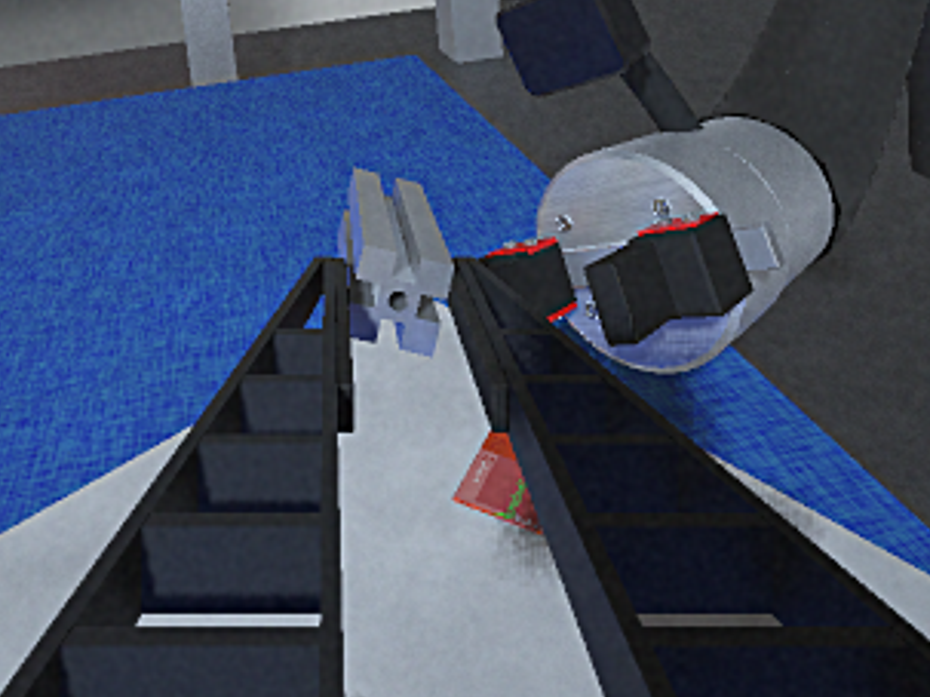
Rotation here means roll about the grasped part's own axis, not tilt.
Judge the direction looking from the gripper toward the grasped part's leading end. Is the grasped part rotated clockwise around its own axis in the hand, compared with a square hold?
Yes
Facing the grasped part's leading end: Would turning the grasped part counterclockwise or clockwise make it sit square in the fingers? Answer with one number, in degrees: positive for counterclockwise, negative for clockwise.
-13
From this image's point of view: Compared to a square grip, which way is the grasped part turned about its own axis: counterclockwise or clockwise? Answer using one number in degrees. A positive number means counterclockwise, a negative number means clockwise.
-13
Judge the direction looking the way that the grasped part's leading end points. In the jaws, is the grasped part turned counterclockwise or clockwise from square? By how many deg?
13° clockwise
